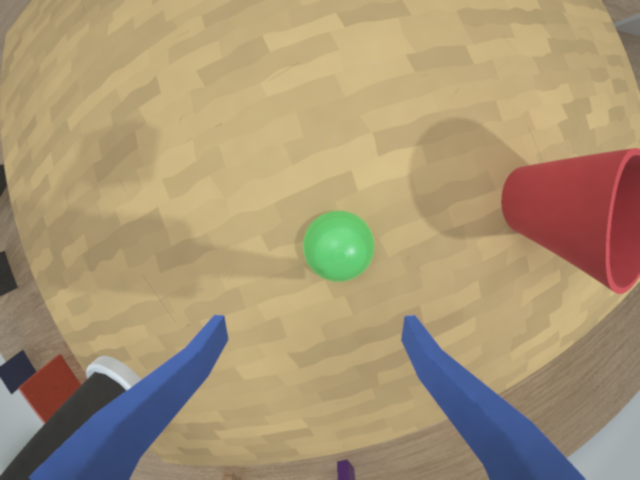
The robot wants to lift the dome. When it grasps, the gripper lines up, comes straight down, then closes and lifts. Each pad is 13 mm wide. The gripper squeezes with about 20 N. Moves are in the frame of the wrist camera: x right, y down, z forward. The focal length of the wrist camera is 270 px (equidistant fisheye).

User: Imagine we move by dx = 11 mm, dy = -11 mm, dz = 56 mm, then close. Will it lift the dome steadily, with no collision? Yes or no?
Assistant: No
